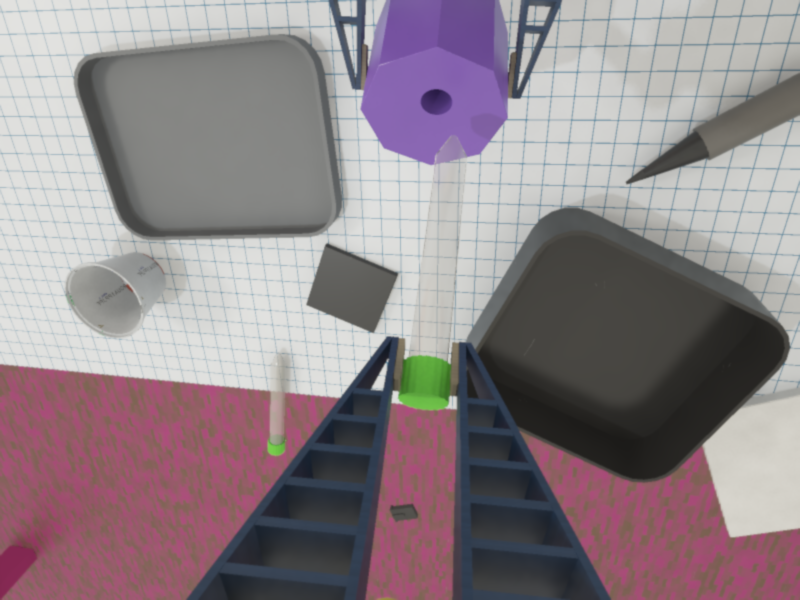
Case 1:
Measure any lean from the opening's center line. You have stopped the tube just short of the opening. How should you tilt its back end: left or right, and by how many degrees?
Right, 2°

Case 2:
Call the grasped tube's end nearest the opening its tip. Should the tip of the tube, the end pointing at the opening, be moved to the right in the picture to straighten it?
No

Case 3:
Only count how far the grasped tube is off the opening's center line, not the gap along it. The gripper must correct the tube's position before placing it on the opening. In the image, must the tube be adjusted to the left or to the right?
To the left

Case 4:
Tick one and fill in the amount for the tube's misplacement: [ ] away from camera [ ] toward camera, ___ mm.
Away from camera, 3.0 mm
